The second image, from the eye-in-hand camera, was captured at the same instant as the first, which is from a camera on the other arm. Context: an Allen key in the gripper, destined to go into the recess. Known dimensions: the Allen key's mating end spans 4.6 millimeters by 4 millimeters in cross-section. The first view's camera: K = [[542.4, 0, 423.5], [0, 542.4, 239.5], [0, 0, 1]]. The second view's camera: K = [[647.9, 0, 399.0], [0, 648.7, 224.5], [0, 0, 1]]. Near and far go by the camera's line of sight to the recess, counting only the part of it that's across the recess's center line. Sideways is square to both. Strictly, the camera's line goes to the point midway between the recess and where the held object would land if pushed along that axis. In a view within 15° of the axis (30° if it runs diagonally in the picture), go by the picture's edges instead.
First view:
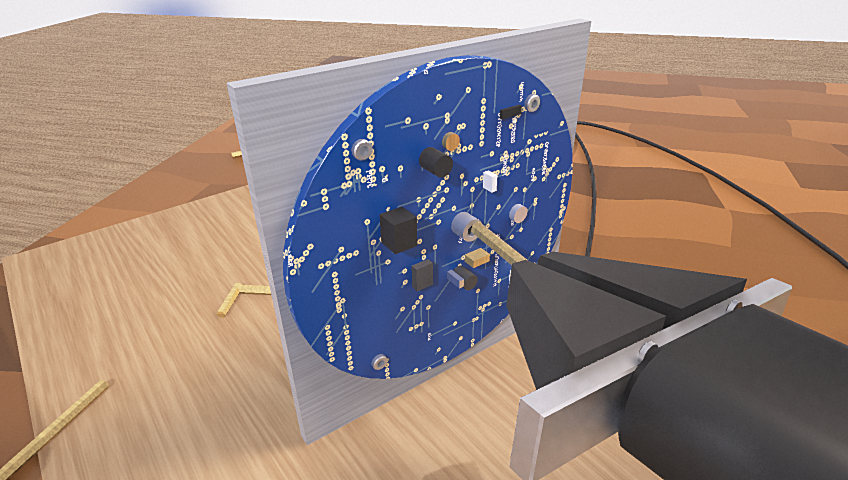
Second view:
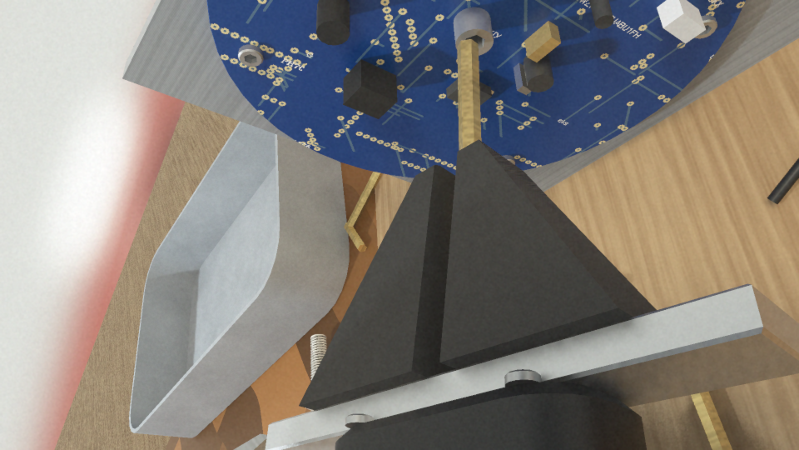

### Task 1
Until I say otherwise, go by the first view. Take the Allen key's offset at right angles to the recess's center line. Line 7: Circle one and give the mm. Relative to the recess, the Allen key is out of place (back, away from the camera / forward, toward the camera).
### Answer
Forward, toward the camera, 1.5 mm

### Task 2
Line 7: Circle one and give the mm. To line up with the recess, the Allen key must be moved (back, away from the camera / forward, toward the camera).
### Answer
Back, away from the camera, 1.5 mm

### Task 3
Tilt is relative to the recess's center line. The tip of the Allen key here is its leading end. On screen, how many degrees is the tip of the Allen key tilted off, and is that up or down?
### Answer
4.2°, up

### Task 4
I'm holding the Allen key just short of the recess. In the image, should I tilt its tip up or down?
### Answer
Down

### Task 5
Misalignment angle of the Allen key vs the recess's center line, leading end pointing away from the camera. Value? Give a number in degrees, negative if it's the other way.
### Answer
+4.2

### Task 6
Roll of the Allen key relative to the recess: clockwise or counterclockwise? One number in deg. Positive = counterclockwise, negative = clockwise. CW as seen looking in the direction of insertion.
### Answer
-8.3

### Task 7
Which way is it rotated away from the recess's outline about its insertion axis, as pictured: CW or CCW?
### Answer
CW
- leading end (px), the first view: [476, 227]
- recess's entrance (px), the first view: [472, 230]
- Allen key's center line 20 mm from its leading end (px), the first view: [512, 256]
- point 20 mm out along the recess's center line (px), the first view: [512, 257]
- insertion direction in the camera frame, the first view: [-0.57, -0.44, 0.70]
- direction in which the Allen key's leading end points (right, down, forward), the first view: [-0.48, -0.47, 0.74]
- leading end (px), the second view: [467, 44]
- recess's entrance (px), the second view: [474, 43]
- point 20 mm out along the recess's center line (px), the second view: [483, 115]
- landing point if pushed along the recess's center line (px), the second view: [467, 39]
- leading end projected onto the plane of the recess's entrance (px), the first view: [472, 225]

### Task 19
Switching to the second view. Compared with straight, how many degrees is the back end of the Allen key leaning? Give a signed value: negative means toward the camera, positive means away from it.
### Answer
+4.2°

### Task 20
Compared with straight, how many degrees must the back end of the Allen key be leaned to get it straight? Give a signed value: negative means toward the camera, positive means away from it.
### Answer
-4.2°
